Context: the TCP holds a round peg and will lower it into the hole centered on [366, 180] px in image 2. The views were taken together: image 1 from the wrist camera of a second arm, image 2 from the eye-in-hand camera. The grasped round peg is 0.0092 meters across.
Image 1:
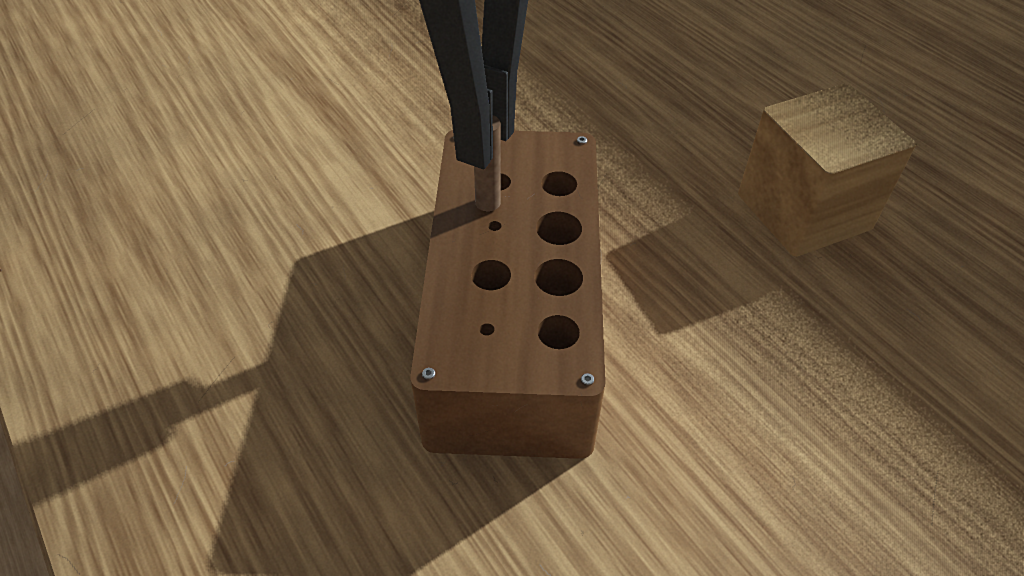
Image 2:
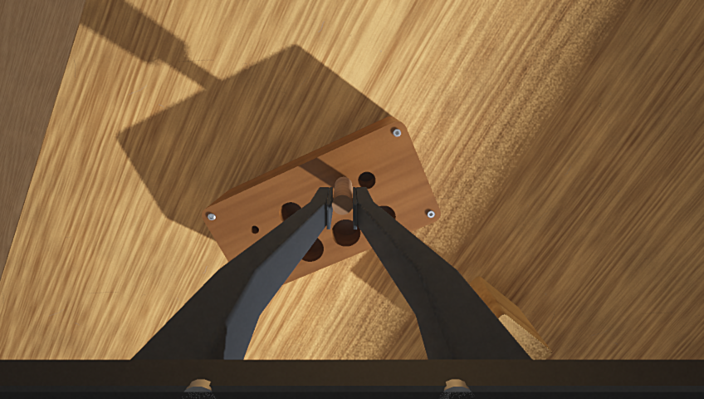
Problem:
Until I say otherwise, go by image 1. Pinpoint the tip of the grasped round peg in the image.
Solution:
(487, 202)

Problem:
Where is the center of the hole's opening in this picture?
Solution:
(498, 181)

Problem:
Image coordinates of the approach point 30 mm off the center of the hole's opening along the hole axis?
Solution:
(497, 117)

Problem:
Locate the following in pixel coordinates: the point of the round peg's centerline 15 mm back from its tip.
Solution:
(487, 171)

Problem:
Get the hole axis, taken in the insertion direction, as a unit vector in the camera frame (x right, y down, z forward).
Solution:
[0.00, 0.63, 0.77]

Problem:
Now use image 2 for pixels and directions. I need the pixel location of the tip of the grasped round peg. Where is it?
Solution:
(343, 185)

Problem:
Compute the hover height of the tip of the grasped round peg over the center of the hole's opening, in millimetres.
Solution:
1 mm

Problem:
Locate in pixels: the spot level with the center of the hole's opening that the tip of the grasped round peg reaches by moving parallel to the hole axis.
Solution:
(343, 184)

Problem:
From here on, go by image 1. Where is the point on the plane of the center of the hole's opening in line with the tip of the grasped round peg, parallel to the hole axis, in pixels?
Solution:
(488, 204)

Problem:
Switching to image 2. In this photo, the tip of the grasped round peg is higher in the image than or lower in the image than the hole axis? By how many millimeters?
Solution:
lower, 2 mm

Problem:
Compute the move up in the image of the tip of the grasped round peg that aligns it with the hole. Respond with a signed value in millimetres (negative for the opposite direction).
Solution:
2

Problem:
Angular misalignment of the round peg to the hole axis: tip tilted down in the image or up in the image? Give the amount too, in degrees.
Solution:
0°

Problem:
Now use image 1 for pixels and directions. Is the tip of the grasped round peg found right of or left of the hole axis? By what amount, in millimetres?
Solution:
left, 4 mm
